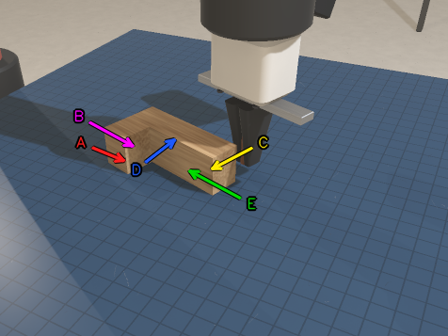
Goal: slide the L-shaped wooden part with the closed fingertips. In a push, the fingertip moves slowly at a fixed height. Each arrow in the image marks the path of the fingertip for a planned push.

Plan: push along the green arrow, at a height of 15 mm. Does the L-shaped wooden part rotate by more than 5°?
No.
